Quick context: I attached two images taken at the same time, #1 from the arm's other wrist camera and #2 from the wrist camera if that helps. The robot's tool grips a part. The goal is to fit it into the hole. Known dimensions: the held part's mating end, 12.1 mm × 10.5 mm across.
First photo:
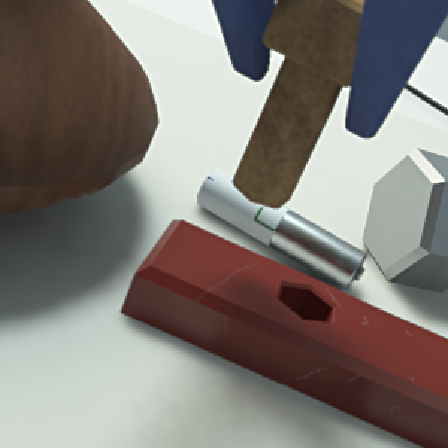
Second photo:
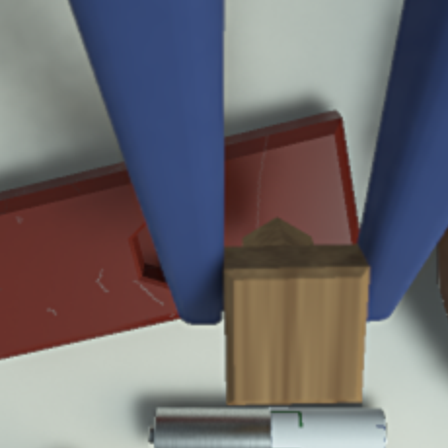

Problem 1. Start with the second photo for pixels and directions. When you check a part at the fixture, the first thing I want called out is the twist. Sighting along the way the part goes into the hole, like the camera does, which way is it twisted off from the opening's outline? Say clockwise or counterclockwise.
clockwise

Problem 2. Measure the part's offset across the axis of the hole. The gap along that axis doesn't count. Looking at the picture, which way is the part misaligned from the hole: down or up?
Up

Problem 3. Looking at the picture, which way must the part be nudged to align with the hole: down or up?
Down

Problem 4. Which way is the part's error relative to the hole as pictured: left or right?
Right

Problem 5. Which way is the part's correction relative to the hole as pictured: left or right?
Left

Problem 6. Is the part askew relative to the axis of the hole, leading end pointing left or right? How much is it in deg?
0.1 degrees right

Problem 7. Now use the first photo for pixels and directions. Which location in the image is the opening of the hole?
[307, 301]

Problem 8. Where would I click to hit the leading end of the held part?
[259, 194]

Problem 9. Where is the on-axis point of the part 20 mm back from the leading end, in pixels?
[302, 99]

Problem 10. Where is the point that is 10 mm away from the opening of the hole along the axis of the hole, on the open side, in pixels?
[328, 261]

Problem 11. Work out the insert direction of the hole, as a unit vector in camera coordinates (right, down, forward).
[-0.37, 0.80, 0.48]

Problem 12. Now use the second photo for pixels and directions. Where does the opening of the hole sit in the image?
[168, 251]

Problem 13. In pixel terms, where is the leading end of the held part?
[276, 255]

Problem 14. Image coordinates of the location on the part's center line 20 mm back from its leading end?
[285, 293]

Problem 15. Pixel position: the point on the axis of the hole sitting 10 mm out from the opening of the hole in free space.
[166, 267]

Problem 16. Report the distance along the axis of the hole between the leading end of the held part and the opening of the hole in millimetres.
17 mm

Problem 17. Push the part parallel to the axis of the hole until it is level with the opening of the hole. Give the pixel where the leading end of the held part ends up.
[270, 230]

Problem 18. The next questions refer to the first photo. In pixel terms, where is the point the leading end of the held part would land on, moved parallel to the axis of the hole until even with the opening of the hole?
[228, 265]

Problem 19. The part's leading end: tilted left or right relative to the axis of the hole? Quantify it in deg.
0.0 degrees
